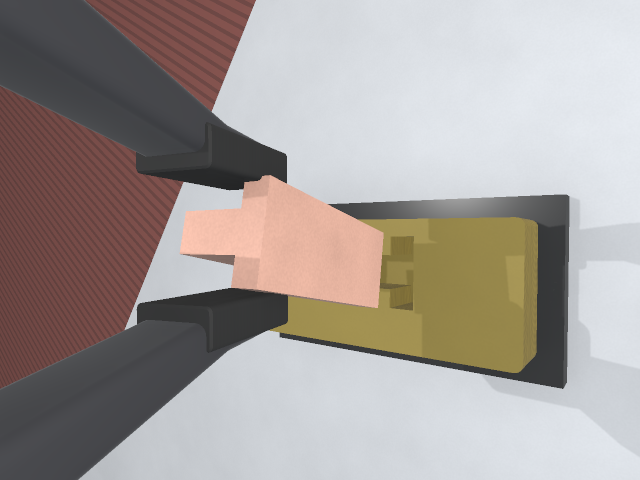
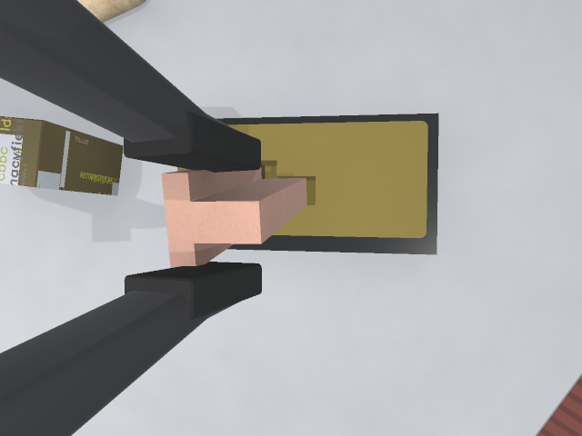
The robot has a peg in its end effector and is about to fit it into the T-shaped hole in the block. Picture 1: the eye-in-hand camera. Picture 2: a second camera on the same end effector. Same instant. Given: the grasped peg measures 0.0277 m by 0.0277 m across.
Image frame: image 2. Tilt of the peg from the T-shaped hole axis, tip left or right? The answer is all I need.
right
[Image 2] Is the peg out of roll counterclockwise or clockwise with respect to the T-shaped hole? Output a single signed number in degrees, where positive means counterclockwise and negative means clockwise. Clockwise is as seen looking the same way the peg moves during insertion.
+1
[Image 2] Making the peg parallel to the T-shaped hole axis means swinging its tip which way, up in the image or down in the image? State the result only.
down
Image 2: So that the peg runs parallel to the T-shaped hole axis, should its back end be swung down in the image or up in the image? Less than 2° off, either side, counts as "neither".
up
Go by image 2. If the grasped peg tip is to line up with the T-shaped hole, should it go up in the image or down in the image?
up
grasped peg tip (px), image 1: (347, 268)
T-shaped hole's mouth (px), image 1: (380, 271)
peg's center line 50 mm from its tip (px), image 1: (267, 245)
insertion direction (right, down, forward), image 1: [0.58, 0.00, 0.81]
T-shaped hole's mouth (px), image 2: (285, 190)
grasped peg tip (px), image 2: (275, 192)
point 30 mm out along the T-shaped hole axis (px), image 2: (273, 185)
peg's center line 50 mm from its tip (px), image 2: (236, 211)
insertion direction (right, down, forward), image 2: [0.15, 0.00, 0.99]
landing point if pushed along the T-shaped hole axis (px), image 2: (285, 195)
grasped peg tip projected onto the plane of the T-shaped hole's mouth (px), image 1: (380, 265)
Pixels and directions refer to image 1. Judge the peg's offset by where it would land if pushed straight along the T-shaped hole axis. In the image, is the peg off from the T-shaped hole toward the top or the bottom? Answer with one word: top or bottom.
top
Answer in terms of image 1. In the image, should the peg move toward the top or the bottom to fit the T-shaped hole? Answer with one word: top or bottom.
bottom
